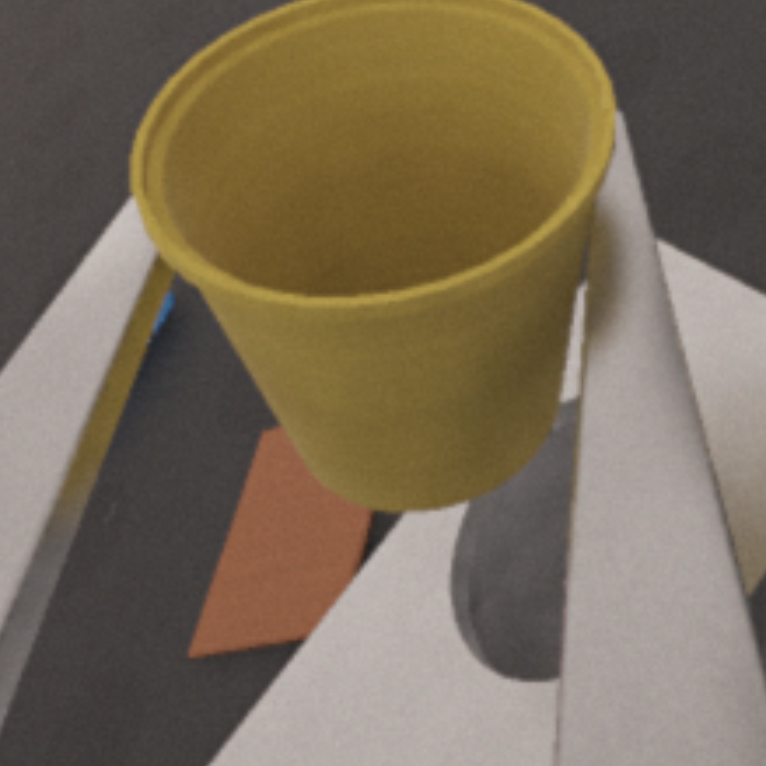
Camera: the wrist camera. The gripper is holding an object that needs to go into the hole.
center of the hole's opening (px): (569, 525)
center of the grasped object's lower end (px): (428, 392)
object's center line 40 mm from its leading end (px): (385, 154)
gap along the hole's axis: 25.2 mm
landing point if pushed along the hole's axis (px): (546, 483)
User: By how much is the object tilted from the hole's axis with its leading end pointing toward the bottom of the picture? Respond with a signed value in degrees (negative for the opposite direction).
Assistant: +23
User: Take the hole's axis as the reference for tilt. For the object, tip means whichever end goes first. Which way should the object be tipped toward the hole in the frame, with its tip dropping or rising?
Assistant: rising
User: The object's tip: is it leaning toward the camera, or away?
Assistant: away
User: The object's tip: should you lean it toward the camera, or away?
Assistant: toward
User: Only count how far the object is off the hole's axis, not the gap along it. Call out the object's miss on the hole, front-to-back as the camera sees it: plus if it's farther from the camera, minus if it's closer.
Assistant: +7.9 mm
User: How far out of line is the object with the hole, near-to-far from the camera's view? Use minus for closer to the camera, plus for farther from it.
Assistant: +7.9 mm
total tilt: 32°
